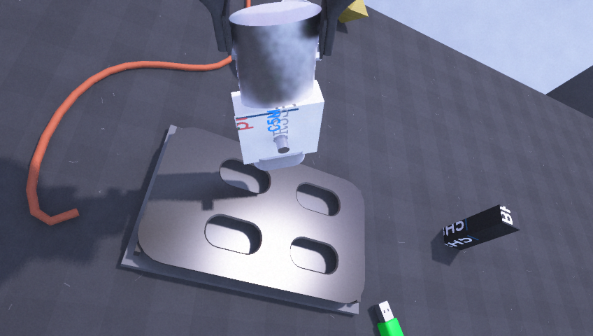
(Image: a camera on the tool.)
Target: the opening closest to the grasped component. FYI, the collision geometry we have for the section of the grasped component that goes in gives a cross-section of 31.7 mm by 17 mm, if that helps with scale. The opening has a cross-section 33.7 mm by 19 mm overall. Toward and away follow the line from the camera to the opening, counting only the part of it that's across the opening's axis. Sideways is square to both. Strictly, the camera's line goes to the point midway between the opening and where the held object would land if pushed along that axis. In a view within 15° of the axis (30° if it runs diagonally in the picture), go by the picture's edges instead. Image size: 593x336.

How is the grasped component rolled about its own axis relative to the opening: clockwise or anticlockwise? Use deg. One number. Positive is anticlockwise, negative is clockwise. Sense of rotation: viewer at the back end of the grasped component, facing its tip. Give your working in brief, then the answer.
Across its tip, its midline runs from (253, 161) to (302, 152)
Matched to the opening, that would run from (253, 154) to (303, 159)
So it's rolled about 19° anticlockwise
Final answer: 19
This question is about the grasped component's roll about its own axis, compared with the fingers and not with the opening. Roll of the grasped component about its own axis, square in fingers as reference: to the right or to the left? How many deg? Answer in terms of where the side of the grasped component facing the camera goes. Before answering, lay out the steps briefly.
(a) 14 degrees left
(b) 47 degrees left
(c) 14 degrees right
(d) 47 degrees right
Across its tip, its midline runs from (253, 161) to (302, 152)
Square in the fingers, that would run from (253, 156) to (303, 157)
So it's rolled about 14° to the right
Final answer: c
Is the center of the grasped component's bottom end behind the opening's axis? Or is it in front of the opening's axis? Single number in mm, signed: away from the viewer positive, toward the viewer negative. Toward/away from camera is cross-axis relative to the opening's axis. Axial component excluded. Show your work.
Tip at (278, 156), opening at (245, 175)
Gap along the axis ≈ 28.7 mm
Pushed straight in, it lands at (261, 176)
Its miss has a component of 8.6 px away from the viewer
Scale that way ≈ 1.27 px/mm
Offset = 8.6 / 1.27 = 6.8 mm
Final answer: 6.8
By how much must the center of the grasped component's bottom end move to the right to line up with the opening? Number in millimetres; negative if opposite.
-8.4
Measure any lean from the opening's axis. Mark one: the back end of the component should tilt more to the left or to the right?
right
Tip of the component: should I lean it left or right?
Left.
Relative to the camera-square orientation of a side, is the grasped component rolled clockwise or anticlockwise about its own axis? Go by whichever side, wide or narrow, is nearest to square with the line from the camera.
Anticlockwise
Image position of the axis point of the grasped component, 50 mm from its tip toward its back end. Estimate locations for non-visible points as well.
(277, 103)
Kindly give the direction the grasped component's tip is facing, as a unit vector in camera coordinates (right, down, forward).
[-0.03, 0.50, 0.87]
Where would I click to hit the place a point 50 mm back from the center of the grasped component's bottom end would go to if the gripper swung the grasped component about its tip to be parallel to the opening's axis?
(319, 110)
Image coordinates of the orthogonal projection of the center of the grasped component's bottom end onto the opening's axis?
(261, 154)
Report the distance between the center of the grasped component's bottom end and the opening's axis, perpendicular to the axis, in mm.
10.8 mm
